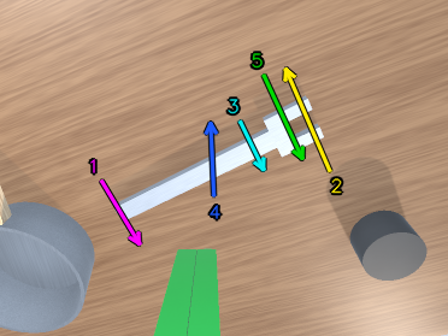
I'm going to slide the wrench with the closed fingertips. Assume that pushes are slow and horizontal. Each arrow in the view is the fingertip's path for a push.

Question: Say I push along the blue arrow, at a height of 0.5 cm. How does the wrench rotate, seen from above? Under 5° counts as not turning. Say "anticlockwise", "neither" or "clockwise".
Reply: clockwise
